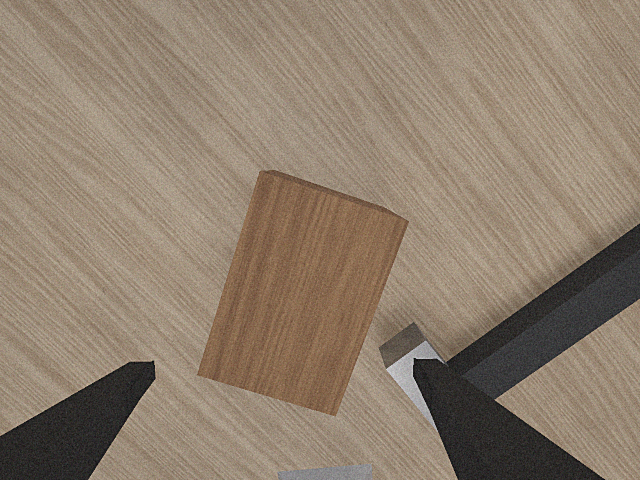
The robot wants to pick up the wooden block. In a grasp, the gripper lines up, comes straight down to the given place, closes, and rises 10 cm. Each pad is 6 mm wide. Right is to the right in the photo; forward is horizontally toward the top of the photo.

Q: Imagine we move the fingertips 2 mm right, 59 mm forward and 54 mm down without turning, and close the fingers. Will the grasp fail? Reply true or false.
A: true

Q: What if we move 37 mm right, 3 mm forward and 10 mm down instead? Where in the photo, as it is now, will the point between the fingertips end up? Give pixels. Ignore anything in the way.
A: (392, 347)

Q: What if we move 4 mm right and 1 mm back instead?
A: (295, 369)

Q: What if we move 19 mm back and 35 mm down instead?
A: (290, 369)

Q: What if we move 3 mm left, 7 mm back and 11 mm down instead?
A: (279, 369)
